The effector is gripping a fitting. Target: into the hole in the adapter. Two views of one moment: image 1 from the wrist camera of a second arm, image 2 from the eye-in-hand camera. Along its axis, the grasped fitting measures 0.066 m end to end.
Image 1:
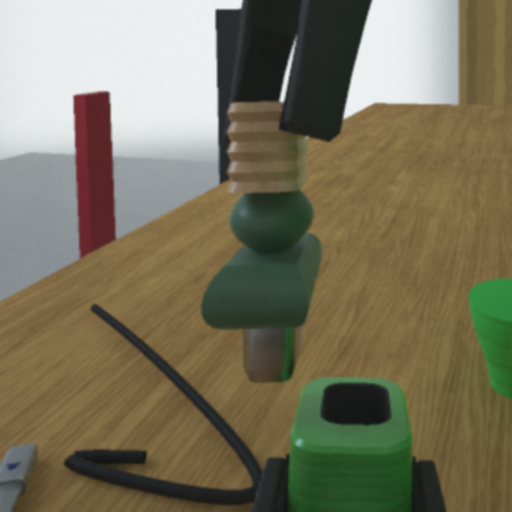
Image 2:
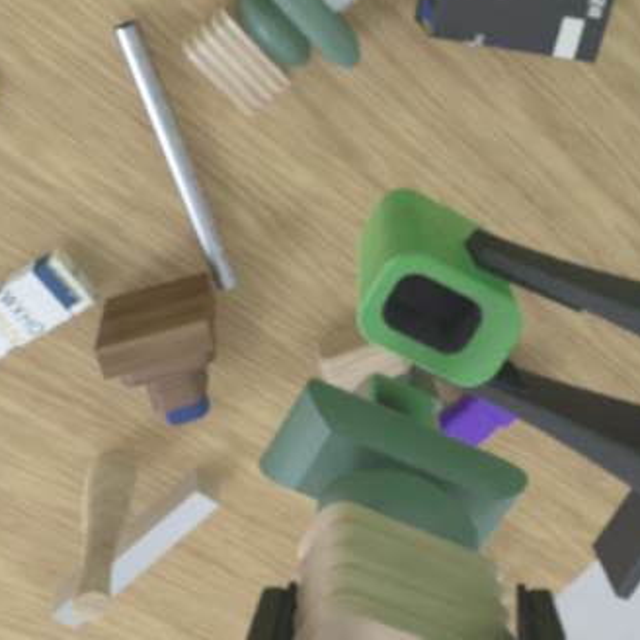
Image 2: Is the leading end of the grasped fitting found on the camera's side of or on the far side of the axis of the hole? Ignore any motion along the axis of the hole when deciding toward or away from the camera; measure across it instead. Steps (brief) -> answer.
Image 2: tip at (390, 398), hole at (432, 314)
Image 1: tip at (273, 368), hole at (356, 402)
Let g be the gap along the axis, d the offset away from image 2's camera, and s the offset to the right in image 2
s ≈ -12.4 mm
In image 2 it looks 17.6 mm out along the axis: 0.5 g + 0.86 d + 0.05 s = 17.6
In image 1 it looks 6.9 mm out along the axis: 0.93 g - 0.21 d - 0.3 s = 6.9
Solving: g = 7.3 mm, d = 17.0 mm
Answer: Far side

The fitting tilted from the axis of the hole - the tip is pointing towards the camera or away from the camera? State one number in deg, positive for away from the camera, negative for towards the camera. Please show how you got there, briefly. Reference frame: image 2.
If it were straight, the fitting would be seen about 35° from end-on
It's seen about 39° from end-on
Its tail end leans 39 - 35 = 4° away from the camera, so its tip points towards the camera
Answer: -4

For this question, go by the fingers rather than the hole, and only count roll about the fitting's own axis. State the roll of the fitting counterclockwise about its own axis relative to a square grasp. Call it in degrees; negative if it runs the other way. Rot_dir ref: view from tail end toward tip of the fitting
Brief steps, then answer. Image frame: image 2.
Across its tip, its midline runs from (360, 385) to (420, 411)
Square in the fingers, that would run from (356, 399) to (425, 396)
So it's rolled about 29° clockwise
Answer: -29

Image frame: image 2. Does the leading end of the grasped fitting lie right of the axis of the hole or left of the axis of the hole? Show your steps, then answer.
Tip at (390, 398), hole at (432, 314)
Gap along the axis ≈ 7.4 mm
Pushed straight in, it lands at (389, 380)
Its miss has a component of 48.9 px left
Scale that way ≈ 3.96 px/mm
Offset = 48.9 / 3.96 = 12.3 mm
Answer: Left
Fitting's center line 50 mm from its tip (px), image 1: (272, 166)
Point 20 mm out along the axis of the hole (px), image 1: (358, 317)
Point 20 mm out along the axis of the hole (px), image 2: (439, 360)
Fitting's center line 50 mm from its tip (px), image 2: (403, 586)
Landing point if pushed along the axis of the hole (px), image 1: (272, 399)

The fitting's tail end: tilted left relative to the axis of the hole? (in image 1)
Yes

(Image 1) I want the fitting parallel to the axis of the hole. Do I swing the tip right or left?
Left
